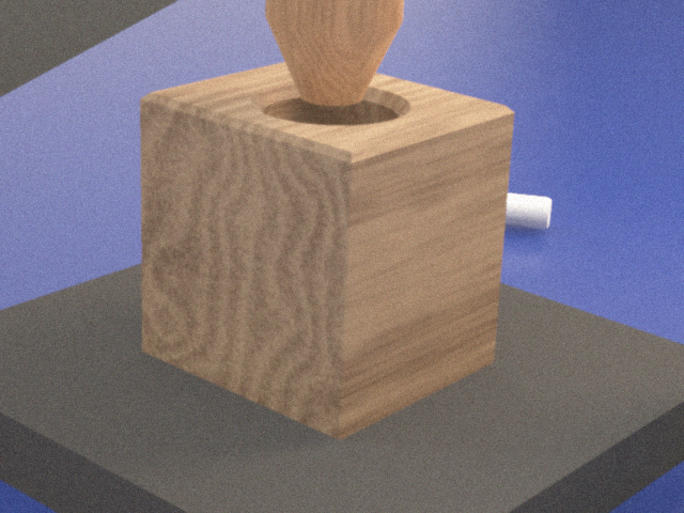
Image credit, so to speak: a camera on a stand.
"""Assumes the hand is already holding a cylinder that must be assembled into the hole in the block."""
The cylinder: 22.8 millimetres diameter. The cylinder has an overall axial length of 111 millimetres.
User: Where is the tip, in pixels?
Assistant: (331, 97)
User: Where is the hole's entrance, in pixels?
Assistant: (330, 103)
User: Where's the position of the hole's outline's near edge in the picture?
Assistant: (330, 122)
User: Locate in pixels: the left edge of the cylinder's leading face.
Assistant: (300, 96)
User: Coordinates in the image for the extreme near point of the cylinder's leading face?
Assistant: (330, 105)
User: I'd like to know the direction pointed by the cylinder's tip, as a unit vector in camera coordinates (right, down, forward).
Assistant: [-0.04, 0.93, 0.36]
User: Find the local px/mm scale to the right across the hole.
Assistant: 5.9
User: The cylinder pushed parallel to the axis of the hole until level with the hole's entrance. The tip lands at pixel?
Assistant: (330, 103)
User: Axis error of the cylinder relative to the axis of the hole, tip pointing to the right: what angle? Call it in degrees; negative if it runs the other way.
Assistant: 0
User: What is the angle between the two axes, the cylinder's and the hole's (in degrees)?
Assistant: 0°
